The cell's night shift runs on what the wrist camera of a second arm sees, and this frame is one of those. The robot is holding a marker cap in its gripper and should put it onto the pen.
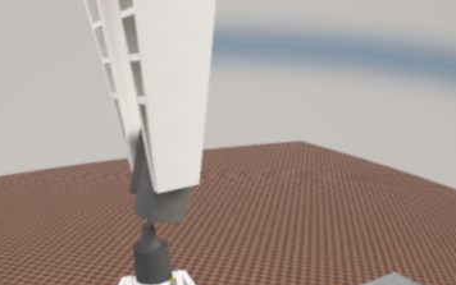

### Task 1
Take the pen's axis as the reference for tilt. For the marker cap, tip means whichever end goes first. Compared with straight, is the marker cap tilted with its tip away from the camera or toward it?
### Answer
It's tilted with its tip toward the camera.
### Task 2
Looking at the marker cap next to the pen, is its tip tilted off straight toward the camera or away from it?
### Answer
Its tip is tilted off toward the camera.
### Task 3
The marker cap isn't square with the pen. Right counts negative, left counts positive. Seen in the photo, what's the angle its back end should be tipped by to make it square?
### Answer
17°
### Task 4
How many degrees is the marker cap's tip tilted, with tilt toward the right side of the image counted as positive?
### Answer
-17°
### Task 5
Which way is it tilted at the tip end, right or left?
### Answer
left
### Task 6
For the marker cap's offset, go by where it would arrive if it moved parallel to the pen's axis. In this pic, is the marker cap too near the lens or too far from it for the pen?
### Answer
Too near
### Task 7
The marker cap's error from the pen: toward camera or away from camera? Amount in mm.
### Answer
Toward camera, 3 mm.
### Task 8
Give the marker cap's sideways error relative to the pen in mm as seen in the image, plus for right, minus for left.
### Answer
+4 mm
